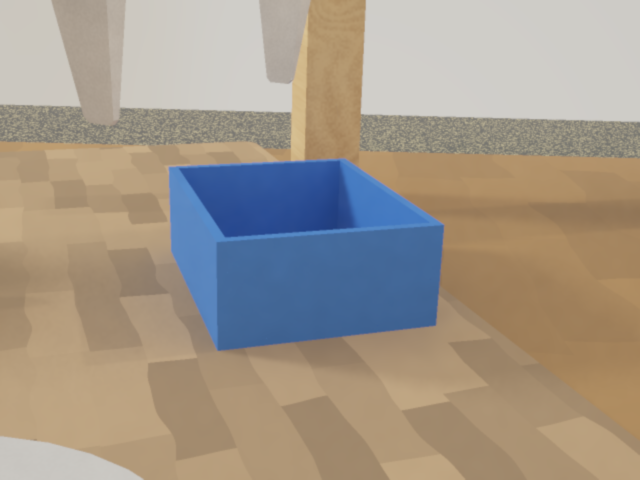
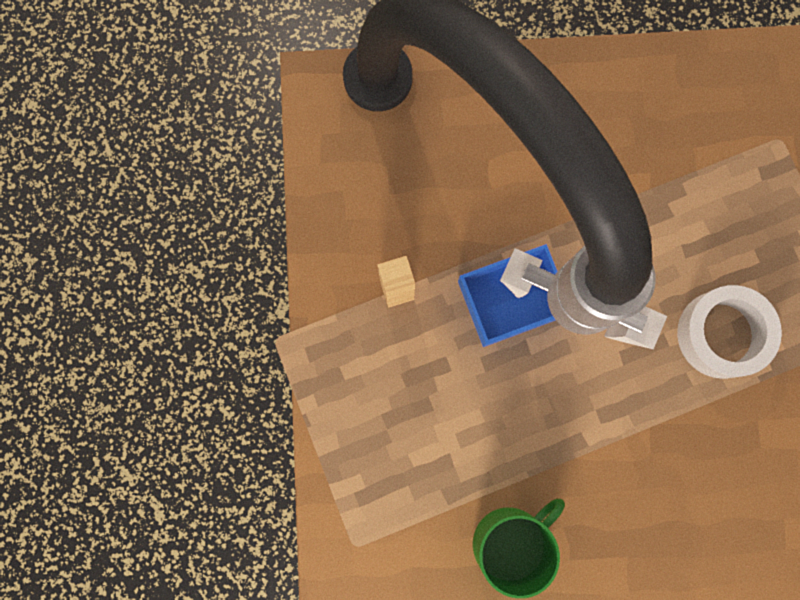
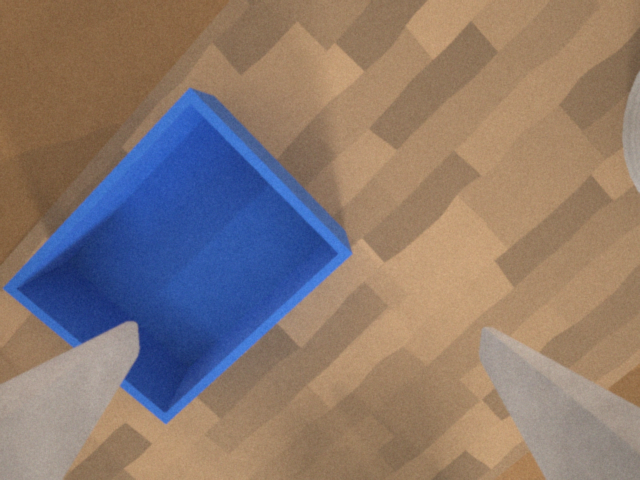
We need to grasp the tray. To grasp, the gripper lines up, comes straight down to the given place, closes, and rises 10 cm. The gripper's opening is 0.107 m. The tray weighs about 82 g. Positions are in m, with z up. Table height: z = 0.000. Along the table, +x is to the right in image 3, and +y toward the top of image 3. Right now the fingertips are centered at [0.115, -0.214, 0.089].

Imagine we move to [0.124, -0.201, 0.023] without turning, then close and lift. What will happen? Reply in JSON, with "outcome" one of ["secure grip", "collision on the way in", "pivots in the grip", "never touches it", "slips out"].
{"outcome": "secure grip"}

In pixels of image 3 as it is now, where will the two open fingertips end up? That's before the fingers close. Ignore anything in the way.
[213, 244] and [452, 248]

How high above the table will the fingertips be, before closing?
0.023 m
